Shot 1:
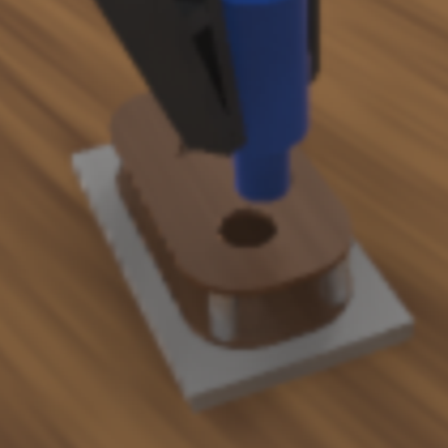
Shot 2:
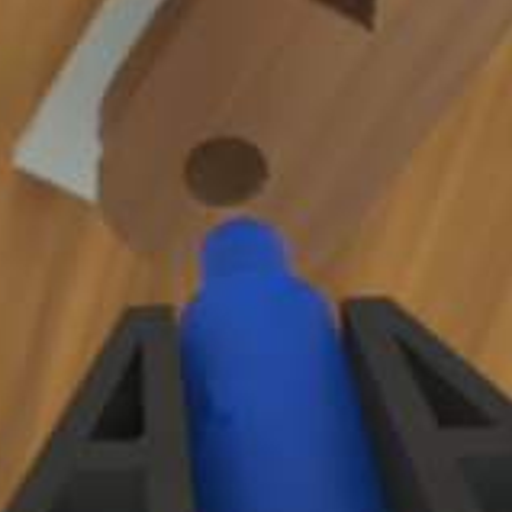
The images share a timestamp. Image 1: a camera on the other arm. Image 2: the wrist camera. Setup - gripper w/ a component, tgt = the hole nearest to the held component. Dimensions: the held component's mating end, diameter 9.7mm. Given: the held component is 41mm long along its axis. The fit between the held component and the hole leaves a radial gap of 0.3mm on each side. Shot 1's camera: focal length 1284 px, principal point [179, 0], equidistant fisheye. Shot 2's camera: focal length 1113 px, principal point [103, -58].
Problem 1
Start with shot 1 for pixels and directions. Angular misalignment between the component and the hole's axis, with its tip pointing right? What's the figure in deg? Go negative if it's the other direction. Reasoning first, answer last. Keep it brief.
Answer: Tip at [263, 185]
30 mm back along its center line: [256, 39]
If it were straight, that would be at [256, 38]
The difference has a component of 0.4 px right
At about 6.35 px/mm, that's 0.4 / 6.35 = 0.1 mm
Its back end leans asin(0.1 / 30) = 0° that way
So: 0
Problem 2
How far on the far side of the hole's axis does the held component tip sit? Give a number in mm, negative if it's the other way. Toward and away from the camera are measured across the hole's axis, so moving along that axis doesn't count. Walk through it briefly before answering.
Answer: Shot 1: tip at [263, 185], hole at [247, 227]
Shot 2: tip at [241, 251], hole at [224, 174]
Let g be the gap along the axis, d the offset away from shot 1's camera, and s the offset to the right in shot 1
s ≈ 3.0 mm
In shot 1 it looks 7.0 mm out along the axis: 0.75 g + 0.66 d - 0.01 s = 7.0
In shot 2 it looks 8.6 mm out along the axis: 0.57 g - 0.41 d + 0.71 s = 8.6
Solving: g = 10.5 mm, d = -1.2 mm
So: -1.2
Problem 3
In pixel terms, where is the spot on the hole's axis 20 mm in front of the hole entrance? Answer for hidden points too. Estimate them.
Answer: [242, 138]
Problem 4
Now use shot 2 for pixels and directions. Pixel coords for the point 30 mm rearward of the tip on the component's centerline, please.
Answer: [278, 471]
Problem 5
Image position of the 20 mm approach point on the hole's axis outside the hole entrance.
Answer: [243, 285]
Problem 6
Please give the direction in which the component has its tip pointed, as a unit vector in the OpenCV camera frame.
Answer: [0.01, -0.38, 0.92]
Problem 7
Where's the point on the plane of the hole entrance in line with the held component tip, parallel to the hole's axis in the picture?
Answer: [232, 196]
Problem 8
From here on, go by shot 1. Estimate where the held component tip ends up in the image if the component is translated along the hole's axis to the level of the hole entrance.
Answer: [265, 231]
